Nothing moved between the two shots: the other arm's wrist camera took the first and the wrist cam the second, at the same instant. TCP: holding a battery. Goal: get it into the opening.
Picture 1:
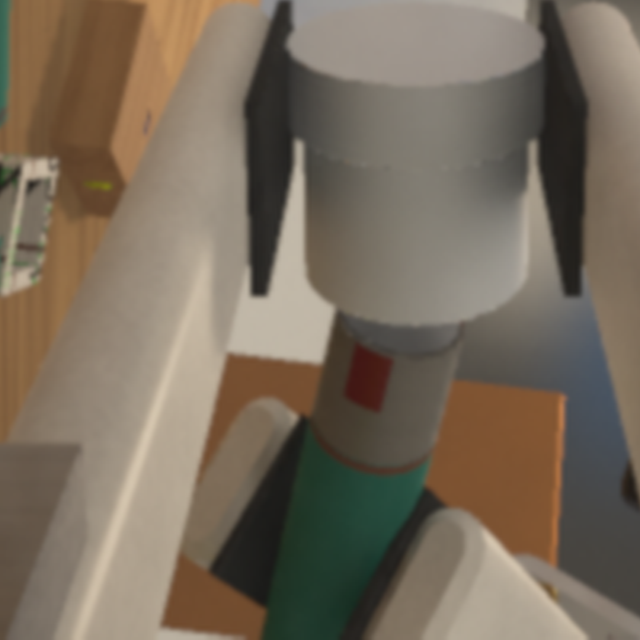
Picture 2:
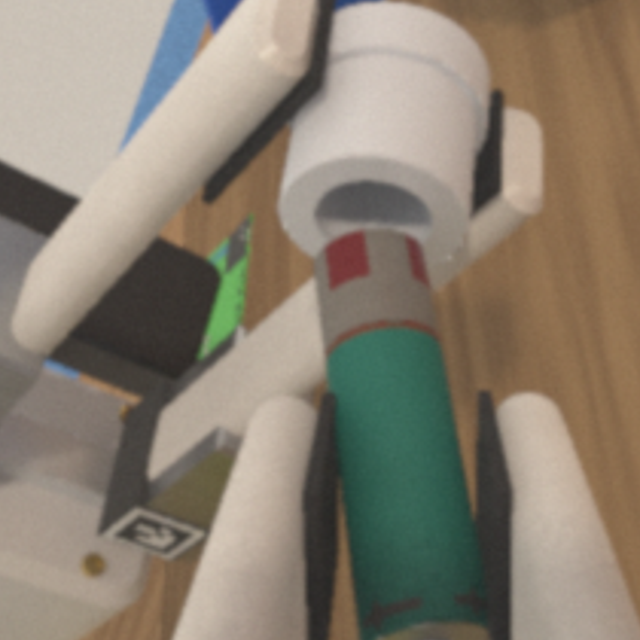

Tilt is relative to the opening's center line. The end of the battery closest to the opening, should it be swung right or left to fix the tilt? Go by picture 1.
It should be swung left.
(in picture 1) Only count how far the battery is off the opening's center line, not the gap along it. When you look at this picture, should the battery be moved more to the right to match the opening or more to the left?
right
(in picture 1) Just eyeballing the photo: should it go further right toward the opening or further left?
It should go further right.
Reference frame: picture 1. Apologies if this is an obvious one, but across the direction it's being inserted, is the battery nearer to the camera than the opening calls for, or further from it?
nearer
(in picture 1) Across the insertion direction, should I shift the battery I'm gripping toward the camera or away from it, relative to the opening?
I should shift it away from the camera.
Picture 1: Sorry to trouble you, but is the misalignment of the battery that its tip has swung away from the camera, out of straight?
No
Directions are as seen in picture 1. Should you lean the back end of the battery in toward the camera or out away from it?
toward
